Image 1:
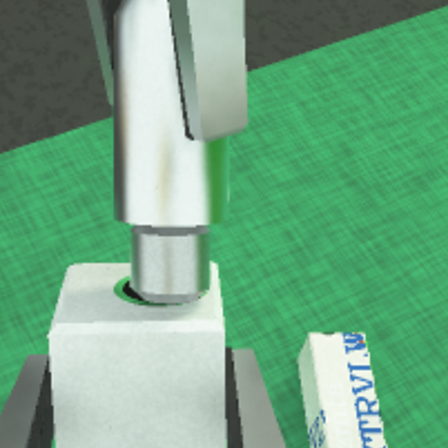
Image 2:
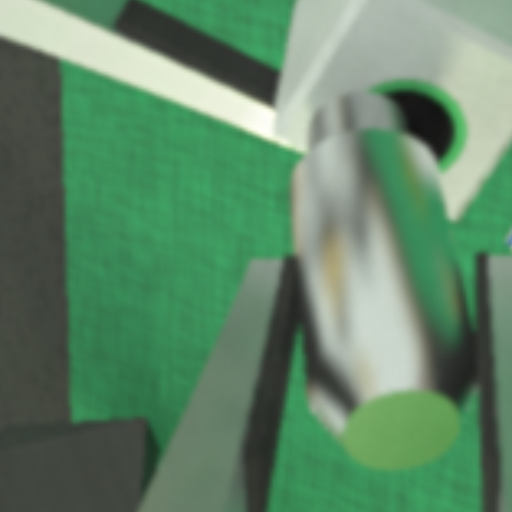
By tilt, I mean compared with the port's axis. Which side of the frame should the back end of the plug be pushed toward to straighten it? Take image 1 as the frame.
Left
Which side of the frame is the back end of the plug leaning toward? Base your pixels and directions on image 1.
Right
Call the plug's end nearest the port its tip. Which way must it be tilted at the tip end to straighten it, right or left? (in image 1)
right
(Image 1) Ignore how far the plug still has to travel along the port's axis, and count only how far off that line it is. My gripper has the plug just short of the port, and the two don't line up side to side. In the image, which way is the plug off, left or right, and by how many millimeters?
Right, 1.5 mm
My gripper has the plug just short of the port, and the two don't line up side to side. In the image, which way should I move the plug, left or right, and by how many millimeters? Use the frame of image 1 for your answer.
Left, 1.5 mm
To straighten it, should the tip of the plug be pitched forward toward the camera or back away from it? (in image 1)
The tip should be pitched back away from the camera.
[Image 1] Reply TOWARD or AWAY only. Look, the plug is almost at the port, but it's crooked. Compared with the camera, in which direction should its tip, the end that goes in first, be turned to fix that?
AWAY
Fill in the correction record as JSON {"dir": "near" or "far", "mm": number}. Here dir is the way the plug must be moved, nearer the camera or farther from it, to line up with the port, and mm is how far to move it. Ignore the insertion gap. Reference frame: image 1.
{"dir": "far", "mm": 7.2}
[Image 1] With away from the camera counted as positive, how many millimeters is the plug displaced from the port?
-7.2 mm
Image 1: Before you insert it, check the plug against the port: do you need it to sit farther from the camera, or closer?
Farther
